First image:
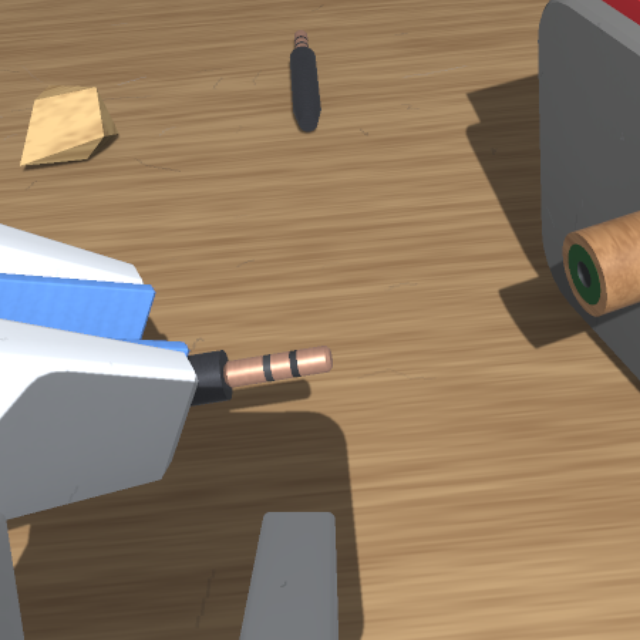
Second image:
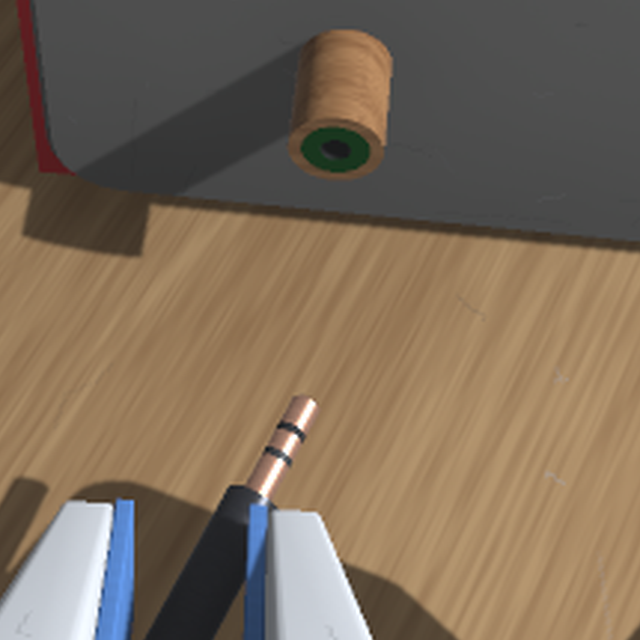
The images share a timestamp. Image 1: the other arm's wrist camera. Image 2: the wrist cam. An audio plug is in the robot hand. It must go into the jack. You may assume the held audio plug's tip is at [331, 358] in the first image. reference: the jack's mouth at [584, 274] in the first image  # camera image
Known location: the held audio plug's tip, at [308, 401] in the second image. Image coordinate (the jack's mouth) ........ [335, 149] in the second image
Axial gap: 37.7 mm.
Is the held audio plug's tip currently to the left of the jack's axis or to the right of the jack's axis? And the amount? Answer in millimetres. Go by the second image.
0.1 mm left
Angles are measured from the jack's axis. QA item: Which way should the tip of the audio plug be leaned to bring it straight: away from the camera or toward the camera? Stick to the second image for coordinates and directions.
The tip should be leaned 5.6° away from the camera.
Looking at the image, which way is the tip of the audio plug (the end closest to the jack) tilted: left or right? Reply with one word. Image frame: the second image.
right
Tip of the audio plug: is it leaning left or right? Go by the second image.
Right.
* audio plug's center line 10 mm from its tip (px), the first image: [256, 370]
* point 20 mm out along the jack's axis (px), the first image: [454, 317]
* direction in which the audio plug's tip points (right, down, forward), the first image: [0.99, -0.16, -0.05]
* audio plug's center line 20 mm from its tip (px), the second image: [229, 546]
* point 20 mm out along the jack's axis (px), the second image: [322, 277]
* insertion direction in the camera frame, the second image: [0.12, -0.84, 0.53]
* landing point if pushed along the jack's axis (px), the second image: [334, 149]
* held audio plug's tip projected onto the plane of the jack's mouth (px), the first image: [583, 274]
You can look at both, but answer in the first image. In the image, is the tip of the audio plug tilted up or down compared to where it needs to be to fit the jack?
down
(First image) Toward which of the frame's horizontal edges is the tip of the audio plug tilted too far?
Toward the bottom edge
